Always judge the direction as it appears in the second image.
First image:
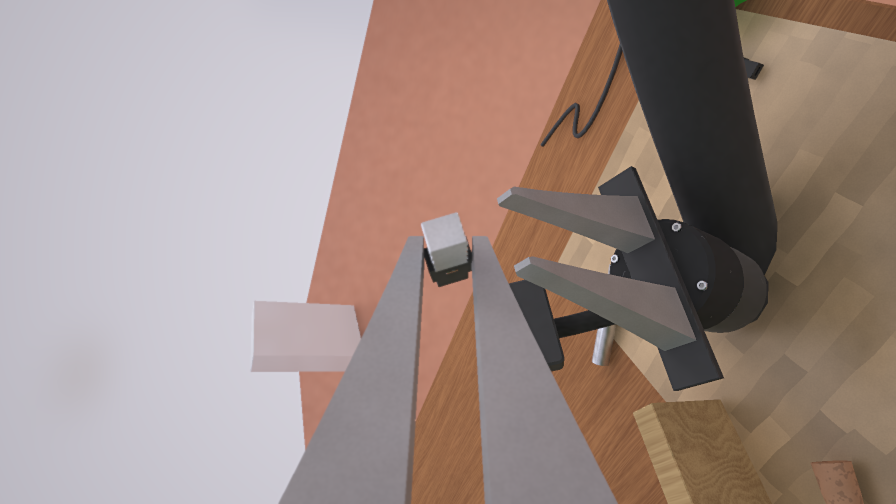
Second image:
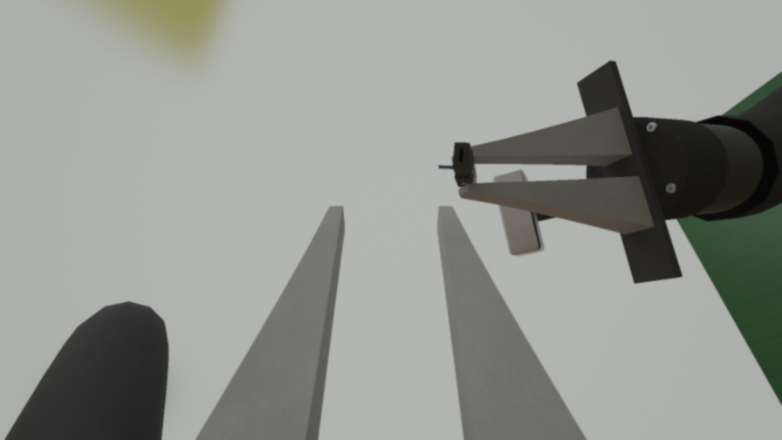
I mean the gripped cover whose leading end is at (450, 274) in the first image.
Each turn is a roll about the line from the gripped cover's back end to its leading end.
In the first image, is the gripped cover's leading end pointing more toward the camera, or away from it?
away
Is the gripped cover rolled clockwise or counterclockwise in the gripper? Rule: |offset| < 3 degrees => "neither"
clockwise
